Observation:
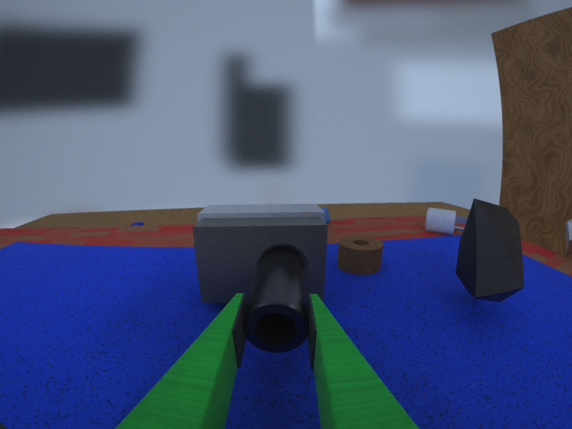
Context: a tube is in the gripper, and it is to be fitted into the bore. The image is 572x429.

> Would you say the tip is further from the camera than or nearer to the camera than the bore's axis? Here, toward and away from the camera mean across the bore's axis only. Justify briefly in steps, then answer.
Tip at (279, 272), bore at (282, 267)
Gap along the axis ≈ 3.2 mm
Pushed straight in, it lands at (279, 270)
Its miss has a component of 1.8 px further from the camera
Scale that way ≈ 1.82 px/mm
Offset = 1.8 / 1.82 = 1.0 mm
Answer: further

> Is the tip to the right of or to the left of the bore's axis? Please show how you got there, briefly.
Tip at (279, 272), bore at (282, 267)
Gap along the axis ≈ 3.2 mm
Pushed straight in, it lands at (279, 270)
Its miss has a component of 3.5 px to the left
Scale that way ≈ 2.01 px/mm
Offset = 3.5 / 2.01 = 1.7 mm
Answer: left

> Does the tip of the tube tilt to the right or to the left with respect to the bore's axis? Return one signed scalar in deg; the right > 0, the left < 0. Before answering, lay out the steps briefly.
Tip at (279, 272)
30 mm back along its center line: (277, 305)
If it were straight, that would be at (282, 305)
The difference has a component of 5.3 px to the left
At about 2.63 px/mm, that's 5.3 / 2.63 = 2.0 mm
Its rear end leans asin(2.0 / 30) = 4° that way, so its tip points to the right
Answer: 4

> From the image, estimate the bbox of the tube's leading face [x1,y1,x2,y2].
[257, 252, 301, 292]

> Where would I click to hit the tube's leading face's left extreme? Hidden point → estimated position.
(257, 274)

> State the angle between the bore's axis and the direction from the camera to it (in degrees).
24

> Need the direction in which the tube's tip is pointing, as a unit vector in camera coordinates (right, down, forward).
[0.00, -0.20, 0.98]

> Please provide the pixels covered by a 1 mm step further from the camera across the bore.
1.8
